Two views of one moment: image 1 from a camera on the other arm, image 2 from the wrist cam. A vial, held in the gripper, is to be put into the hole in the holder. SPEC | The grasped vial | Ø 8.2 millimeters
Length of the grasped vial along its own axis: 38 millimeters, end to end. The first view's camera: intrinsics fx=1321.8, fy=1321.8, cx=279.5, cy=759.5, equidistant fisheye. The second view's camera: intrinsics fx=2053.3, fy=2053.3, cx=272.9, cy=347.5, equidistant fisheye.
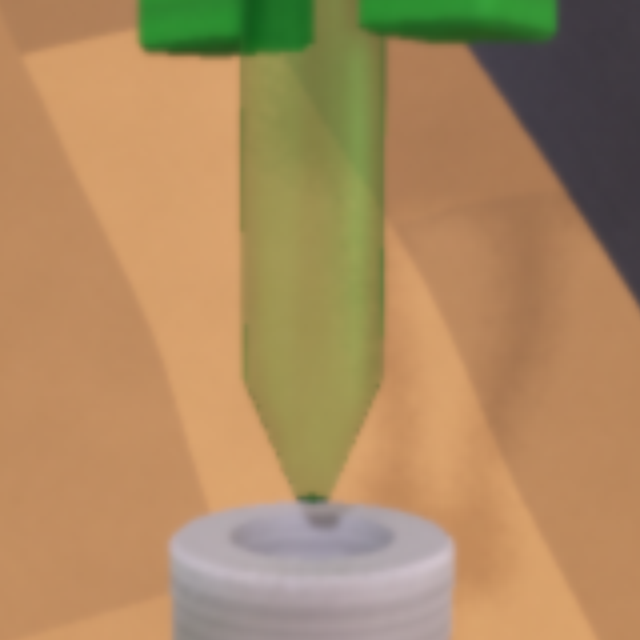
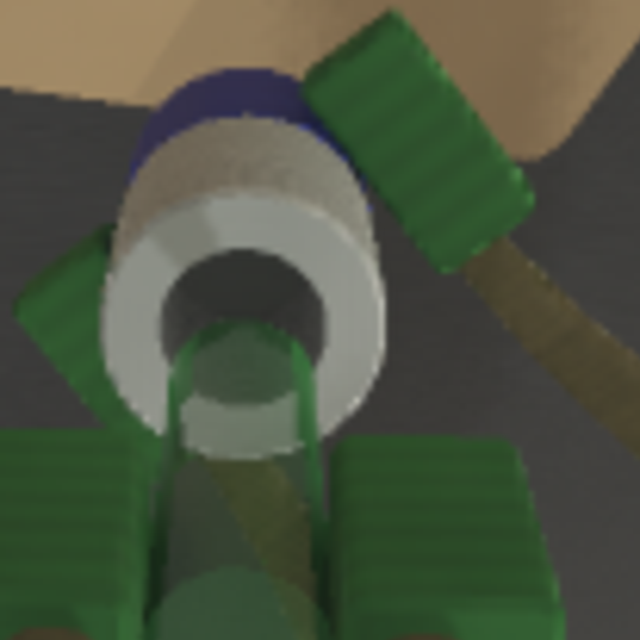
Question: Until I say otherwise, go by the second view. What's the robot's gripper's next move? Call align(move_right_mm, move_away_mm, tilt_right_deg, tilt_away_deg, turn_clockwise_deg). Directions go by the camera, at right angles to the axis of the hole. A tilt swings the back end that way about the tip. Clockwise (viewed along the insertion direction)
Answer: align(0.0, 0.0, 0, 0, 0)
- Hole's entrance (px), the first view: (312, 535)
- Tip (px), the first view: (312, 498)
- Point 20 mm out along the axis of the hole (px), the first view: (312, 205)
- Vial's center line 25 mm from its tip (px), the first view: (312, 82)
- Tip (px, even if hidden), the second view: (242, 342)
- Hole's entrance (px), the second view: (242, 329)
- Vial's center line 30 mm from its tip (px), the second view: (238, 568)
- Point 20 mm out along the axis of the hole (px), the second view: (240, 461)
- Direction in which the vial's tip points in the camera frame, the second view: [-0.01, -0.35, 0.94]
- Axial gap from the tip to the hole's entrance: 2 mm
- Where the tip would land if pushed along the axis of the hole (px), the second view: (242, 329)
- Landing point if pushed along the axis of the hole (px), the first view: (312, 535)
